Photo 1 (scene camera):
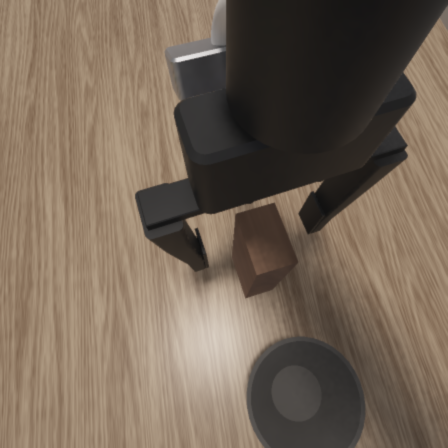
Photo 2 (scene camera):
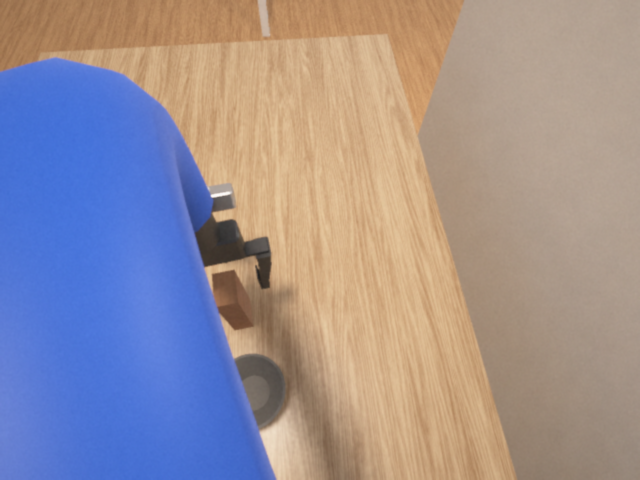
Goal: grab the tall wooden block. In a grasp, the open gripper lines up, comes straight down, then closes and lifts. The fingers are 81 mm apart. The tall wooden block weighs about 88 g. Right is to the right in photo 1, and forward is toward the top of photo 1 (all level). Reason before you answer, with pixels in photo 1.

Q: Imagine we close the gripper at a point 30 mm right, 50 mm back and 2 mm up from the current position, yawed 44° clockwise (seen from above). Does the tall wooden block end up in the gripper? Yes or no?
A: Open fingertips: [248, 280] and [354, 330]
Their height above the table: 83 mm
Way in: a finger hits the tall wooden block at [253, 266].
Answer: No
